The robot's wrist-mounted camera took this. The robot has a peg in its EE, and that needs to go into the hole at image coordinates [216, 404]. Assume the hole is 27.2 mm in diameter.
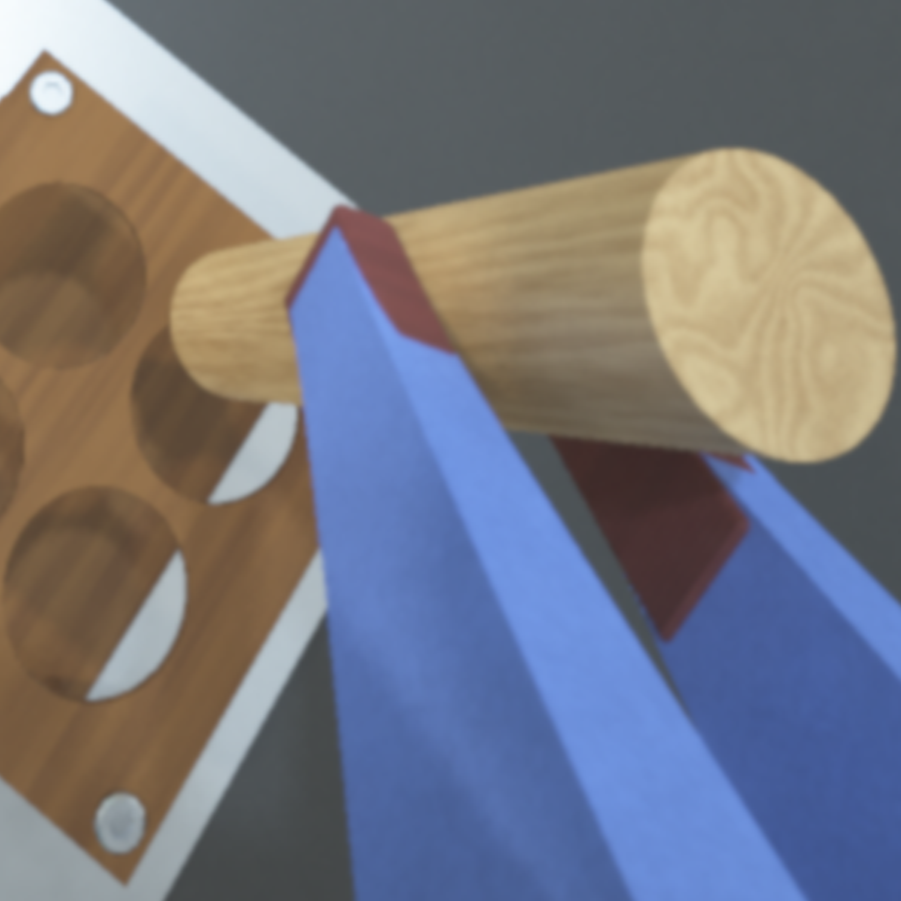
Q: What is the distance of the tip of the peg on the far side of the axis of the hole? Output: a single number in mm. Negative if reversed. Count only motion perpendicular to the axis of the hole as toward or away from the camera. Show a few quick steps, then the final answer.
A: Tip at (236, 322), hole at (216, 404)
Gap along the axis ≈ 1.6 mm
Pushed straight in, it lands at (233, 322)
Its miss has a component of 4.4 px to the far side
Scale that way ≈ 6.34 px/mm
Offset = 4.4 / 6.34 = 0.7 mm
So: 0.7
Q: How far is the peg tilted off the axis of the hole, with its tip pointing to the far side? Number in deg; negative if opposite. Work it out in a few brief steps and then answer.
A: Tip at (236, 322)
50 mm back along its center line: (413, 314)
If it were straight, that would be at (387, 340)
The difference has a component of 23.5 px to the far side
At about 8.54 px/mm, that's 23.5 / 8.54 = 2.8 mm
Its rear end leans asin(2.8 / 50) = 3° that way, so its tip points to the near side
So: -3
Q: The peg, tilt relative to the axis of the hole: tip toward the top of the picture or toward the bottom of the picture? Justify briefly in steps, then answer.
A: Tip at (236, 322)
50 mm back along its center line: (413, 314)
If it were straight, that would be at (387, 340)
The difference has a component of 31.2 px toward the top of the picture
At about 9.38 px/mm, that's 31.2 / 9.38 = 3.3 mm
Its rear end leans asin(3.3 / 50) = 4° that way, so its tip points toward the bottom of the picture
So: Down
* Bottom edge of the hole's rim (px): (202, 503)
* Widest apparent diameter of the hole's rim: 195 px
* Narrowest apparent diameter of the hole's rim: 171 px
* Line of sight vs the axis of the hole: 19°
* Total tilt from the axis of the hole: 5°
